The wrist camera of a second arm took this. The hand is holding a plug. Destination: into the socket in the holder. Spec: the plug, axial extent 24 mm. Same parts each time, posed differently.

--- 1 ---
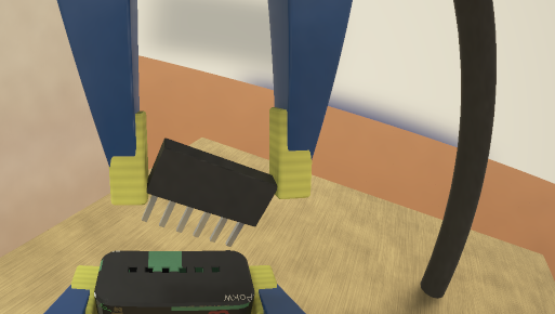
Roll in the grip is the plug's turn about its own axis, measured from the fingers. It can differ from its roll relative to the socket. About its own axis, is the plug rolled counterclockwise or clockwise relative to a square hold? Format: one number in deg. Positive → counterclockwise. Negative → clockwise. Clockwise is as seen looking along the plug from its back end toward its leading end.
0
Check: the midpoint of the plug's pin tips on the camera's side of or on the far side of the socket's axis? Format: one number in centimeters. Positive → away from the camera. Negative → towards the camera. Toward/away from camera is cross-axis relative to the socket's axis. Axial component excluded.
-0.13
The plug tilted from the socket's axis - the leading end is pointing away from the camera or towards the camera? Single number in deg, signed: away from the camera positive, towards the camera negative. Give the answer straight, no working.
-1
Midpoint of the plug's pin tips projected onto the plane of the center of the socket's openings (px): (186, 272)

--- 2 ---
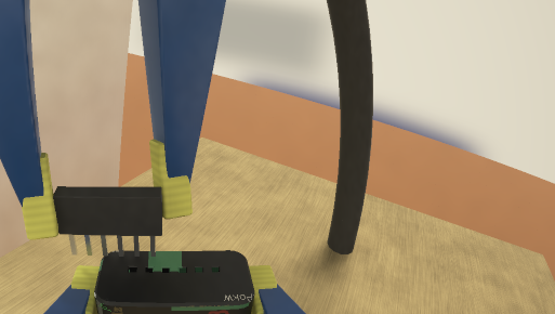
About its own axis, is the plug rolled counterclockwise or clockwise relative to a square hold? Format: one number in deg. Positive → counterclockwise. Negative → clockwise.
-16
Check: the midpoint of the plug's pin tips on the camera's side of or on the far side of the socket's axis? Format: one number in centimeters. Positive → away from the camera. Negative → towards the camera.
0.80
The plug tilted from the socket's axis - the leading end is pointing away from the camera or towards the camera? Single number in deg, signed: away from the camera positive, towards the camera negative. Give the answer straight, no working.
0
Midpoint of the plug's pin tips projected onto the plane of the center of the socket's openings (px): (113, 255)

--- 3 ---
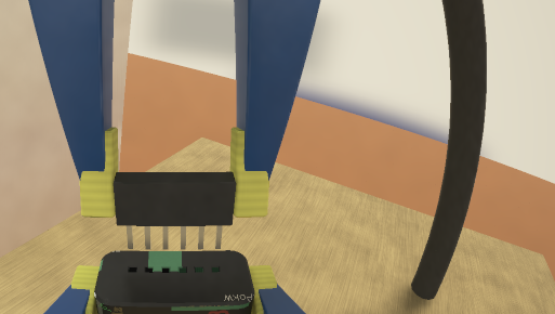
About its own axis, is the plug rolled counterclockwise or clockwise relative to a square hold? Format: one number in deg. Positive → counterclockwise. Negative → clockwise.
0
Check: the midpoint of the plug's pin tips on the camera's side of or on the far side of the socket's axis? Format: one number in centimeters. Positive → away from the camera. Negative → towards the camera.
0.00
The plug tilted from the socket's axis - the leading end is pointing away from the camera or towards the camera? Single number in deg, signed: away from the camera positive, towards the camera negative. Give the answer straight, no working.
0
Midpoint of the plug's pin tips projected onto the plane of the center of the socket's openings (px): (174, 269)

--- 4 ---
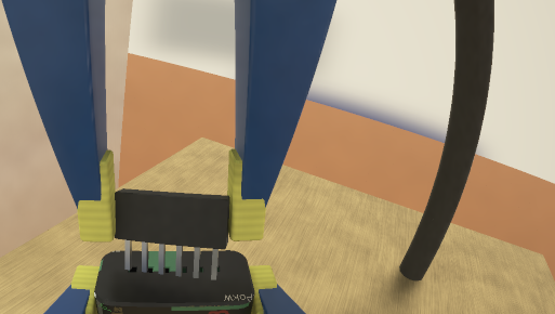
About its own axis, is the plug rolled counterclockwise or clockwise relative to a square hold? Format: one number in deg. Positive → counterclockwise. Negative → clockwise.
-14
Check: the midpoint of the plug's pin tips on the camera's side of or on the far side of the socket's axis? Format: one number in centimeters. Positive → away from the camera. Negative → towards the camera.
-0.59
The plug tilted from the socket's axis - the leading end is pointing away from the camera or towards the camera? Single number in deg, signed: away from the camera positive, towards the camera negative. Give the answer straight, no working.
-21
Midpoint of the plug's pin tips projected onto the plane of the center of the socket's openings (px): (170, 282)

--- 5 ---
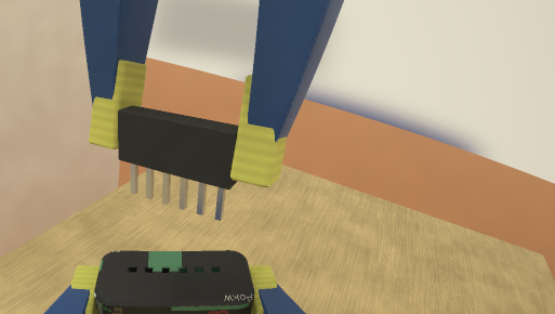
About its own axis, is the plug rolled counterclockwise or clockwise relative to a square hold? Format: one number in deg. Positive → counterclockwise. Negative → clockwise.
0
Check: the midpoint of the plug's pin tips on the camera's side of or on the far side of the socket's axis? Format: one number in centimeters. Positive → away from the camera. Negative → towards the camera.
-0.31
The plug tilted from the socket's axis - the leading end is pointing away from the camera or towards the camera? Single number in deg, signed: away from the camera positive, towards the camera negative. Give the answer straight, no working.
-4
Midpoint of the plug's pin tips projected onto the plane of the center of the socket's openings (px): (173, 276)

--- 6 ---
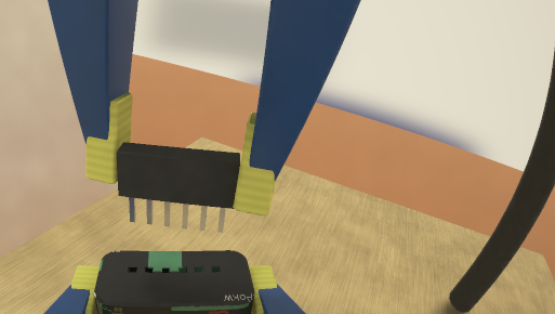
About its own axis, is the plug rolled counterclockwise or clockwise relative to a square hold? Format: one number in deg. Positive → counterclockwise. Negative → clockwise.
7
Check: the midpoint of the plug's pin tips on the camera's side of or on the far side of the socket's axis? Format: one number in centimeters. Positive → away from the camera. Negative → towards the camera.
0.20
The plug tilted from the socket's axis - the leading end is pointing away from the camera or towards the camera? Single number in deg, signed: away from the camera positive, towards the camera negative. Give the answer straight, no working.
2
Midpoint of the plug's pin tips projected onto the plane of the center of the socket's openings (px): (175, 265)

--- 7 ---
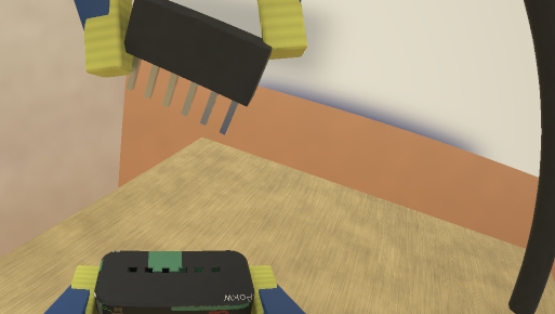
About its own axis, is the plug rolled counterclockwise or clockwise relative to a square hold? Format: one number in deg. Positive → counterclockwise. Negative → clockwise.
-15
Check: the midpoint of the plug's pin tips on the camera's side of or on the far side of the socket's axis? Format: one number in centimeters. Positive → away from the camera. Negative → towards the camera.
0.00
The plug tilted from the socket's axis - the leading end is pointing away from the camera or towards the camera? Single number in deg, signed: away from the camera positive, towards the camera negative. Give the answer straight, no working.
12
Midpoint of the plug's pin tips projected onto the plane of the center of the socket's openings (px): (174, 269)

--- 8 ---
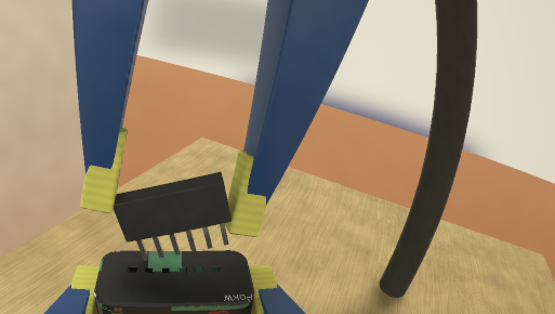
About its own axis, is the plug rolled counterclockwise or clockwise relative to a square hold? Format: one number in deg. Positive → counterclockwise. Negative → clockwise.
0
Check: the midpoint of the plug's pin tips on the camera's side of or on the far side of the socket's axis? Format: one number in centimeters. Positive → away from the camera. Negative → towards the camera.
0.47
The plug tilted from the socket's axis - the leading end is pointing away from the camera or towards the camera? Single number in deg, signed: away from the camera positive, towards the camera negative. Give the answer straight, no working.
1
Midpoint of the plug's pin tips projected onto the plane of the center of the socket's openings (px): (185, 259)
